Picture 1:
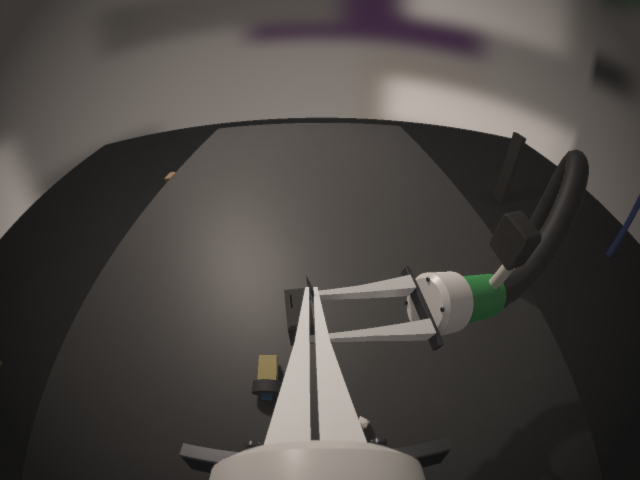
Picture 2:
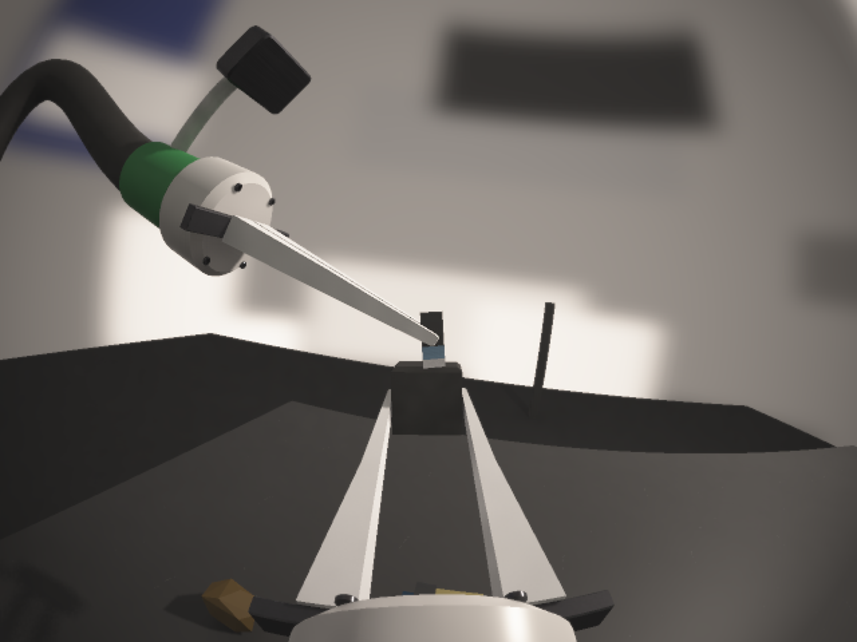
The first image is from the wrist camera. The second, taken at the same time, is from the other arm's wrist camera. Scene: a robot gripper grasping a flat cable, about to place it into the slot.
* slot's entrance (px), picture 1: x=291, y=301
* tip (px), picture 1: x=311, y=300
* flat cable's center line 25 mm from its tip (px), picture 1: x=309, y=283
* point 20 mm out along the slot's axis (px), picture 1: x=289, y=286
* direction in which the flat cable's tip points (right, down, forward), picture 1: [0.03, 0.63, 0.77]
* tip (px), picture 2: x=434, y=367
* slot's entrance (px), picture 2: x=437, y=362
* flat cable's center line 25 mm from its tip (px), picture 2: x=431, y=314
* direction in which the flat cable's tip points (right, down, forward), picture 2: [0.06, 1.00, 0.01]
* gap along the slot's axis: 0.4 mm
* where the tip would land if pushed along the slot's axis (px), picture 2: x=434, y=368
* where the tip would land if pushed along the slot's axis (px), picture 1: x=311, y=300
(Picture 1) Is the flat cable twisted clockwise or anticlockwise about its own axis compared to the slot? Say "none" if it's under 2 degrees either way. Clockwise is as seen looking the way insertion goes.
anticlockwise
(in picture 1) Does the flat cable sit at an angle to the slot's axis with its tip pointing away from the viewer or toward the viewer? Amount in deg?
away, 3 degrees
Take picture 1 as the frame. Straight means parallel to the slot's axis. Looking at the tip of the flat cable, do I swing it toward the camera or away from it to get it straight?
Toward
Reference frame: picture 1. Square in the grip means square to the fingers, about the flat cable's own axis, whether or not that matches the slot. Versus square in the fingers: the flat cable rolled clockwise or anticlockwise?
anticlockwise
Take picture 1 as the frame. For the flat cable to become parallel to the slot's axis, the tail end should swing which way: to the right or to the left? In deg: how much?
right, 3 degrees
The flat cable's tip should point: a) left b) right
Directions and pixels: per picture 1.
a
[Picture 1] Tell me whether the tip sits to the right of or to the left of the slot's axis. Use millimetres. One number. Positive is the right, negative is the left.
15.3
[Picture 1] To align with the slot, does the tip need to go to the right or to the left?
left
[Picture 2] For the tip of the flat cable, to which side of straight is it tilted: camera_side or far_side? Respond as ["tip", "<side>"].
["tip", "camera_side"]
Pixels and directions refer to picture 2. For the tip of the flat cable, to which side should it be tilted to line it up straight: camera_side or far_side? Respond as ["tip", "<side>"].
["tip", "far_side"]
